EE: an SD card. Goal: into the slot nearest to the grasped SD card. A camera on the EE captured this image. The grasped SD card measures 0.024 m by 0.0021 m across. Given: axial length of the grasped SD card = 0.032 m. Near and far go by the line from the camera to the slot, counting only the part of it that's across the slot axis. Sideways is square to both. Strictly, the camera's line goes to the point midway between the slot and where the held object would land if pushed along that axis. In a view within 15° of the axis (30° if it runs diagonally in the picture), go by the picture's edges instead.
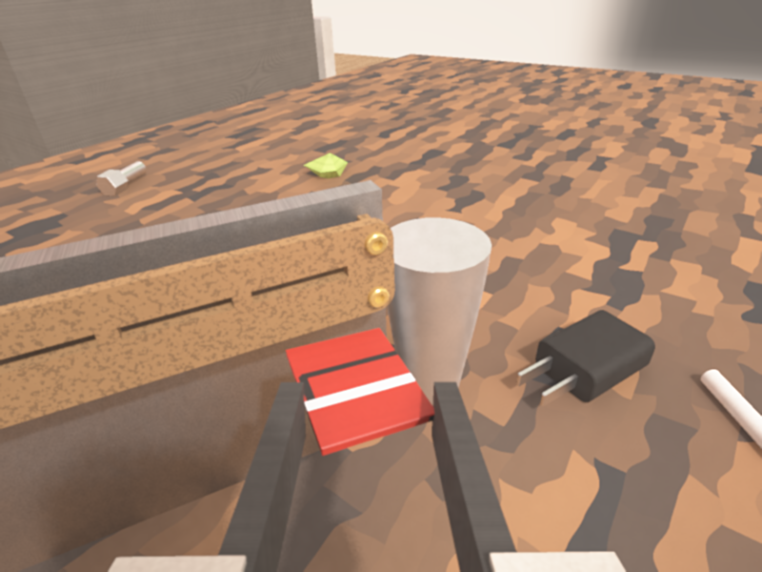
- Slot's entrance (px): x=301, y=284
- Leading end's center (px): x=334, y=341
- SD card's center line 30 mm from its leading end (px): x=378, y=426
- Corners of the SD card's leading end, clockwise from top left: x=285, y=349, x=379, y=327, x=379, y=334, x=286, y=356
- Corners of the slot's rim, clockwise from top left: x=250, y=291, x=347, y=265, x=348, y=277, x=253, y=303
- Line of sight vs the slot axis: 35°
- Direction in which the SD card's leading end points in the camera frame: [-0.37, -0.46, 0.81]
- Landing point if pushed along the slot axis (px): x=316, y=312
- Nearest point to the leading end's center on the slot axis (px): x=319, y=312
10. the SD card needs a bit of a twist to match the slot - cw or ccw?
ccw
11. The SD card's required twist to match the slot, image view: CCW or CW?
CCW
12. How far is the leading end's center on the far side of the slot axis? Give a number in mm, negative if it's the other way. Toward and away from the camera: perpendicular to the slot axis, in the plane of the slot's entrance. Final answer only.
10.3
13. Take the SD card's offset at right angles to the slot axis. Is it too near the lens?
No
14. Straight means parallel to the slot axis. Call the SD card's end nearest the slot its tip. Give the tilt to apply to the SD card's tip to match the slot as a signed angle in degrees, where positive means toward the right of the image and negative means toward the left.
-2°
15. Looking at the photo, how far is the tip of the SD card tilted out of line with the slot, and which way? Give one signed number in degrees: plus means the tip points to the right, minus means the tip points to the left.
2°
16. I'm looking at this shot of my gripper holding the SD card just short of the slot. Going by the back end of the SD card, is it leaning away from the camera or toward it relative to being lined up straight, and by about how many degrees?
Toward the camera, 4°
